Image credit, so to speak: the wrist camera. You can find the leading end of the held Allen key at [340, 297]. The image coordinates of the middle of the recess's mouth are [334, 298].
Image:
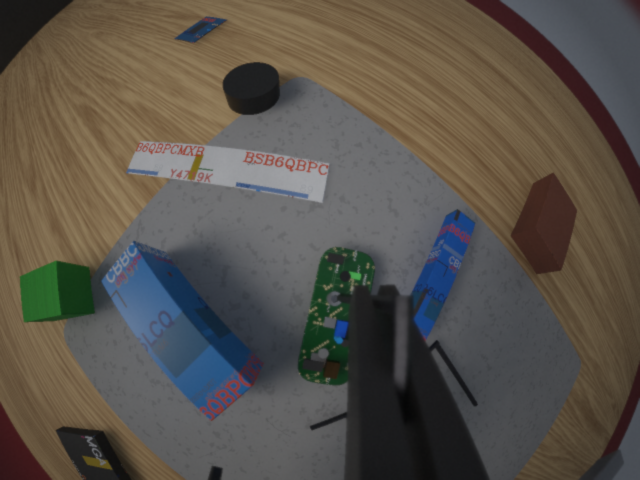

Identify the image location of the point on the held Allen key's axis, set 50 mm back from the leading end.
[372, 302]

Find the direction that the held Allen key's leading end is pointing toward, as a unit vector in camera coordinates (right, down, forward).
[-0.09, 0.20, 0.98]

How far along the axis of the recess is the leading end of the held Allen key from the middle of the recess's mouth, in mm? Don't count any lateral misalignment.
Hard to tell when looking along the axis: about 10 to 25 mm. A side view would help.

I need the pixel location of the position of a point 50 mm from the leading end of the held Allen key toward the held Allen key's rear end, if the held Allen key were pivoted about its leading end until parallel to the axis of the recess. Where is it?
[372, 302]

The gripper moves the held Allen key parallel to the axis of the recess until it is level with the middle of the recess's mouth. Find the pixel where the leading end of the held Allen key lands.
[335, 296]

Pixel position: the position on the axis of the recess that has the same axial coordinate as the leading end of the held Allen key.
[340, 299]

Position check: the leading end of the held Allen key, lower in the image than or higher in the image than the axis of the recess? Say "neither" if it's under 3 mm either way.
neither

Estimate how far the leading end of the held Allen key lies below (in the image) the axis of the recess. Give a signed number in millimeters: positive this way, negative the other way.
-1

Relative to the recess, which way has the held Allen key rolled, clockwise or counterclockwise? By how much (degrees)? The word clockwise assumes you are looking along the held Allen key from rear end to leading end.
Hard to tell from this view: somewhere between 5.0° clockwise and 27.0° counterclockwise. I'd look again from closer, or from another side.
